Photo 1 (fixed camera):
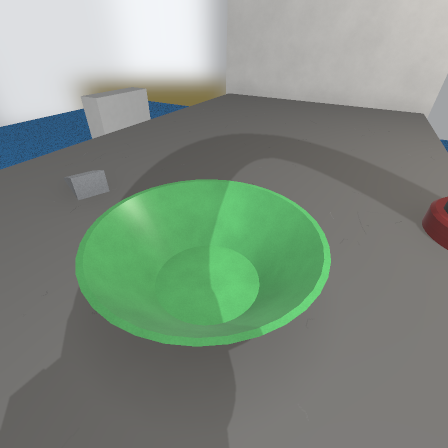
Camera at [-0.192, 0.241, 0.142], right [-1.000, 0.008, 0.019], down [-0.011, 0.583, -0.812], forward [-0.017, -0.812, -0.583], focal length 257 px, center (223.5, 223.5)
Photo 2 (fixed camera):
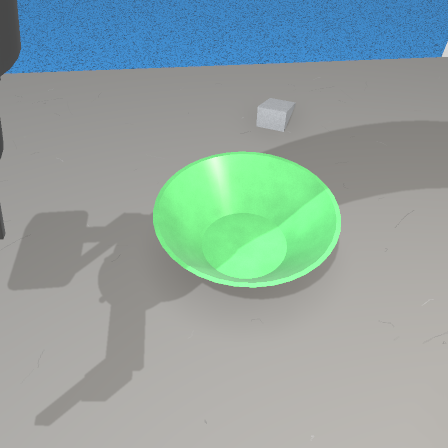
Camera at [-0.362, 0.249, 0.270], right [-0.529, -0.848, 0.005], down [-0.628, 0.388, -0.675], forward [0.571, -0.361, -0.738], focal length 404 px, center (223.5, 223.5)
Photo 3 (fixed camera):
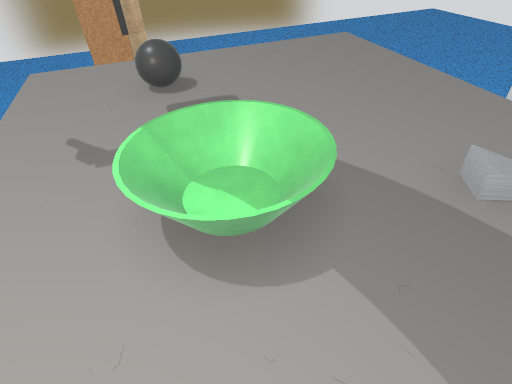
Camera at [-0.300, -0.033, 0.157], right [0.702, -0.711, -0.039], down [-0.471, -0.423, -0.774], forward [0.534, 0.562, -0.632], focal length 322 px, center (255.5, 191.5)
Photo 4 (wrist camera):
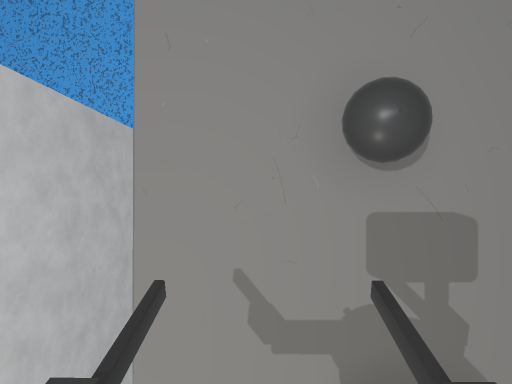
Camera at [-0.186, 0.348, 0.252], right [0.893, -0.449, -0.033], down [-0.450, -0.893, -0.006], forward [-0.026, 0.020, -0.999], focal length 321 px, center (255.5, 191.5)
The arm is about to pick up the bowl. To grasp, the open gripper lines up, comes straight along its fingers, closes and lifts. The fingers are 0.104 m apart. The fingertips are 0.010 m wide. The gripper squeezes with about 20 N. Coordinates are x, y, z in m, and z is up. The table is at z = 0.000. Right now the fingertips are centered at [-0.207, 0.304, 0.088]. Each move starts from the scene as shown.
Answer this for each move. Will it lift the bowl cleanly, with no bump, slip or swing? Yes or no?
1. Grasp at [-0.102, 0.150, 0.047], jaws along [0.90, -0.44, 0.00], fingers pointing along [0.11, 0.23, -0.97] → No
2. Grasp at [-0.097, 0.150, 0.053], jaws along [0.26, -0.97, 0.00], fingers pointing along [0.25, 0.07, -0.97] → No
